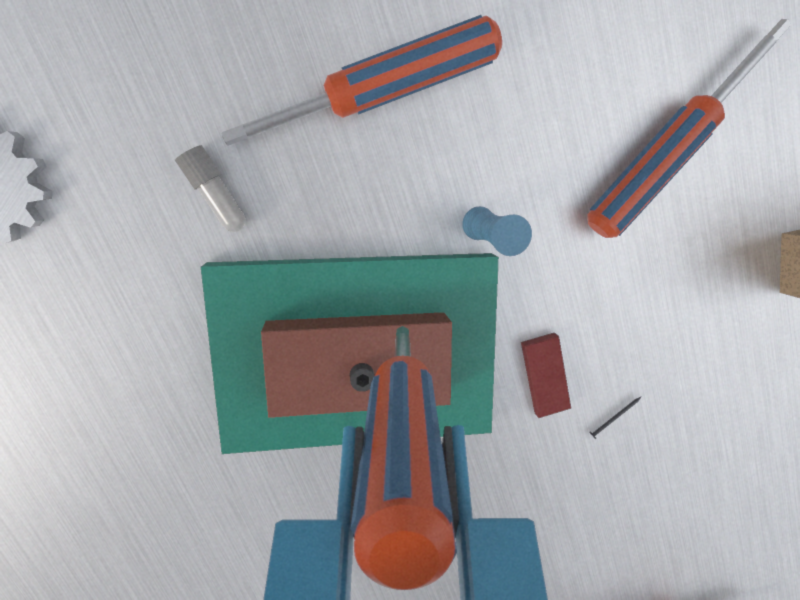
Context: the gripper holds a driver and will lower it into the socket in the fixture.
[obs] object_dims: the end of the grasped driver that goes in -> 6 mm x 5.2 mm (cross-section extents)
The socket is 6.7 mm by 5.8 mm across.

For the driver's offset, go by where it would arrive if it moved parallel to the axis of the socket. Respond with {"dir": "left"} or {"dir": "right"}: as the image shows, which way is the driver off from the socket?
{"dir": "right"}
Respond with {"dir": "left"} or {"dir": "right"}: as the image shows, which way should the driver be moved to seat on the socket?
{"dir": "left"}
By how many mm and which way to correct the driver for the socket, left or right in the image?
22.4 mm left
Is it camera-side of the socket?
Yes.
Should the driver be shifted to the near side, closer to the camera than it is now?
No
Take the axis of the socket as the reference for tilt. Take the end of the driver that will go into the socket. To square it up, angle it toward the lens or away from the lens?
Toward the lens
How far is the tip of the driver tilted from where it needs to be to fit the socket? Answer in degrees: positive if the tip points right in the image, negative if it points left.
+7°
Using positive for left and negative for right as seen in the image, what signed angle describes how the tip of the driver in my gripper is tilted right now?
-7°
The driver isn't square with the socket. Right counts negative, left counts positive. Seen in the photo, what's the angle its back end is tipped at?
7°
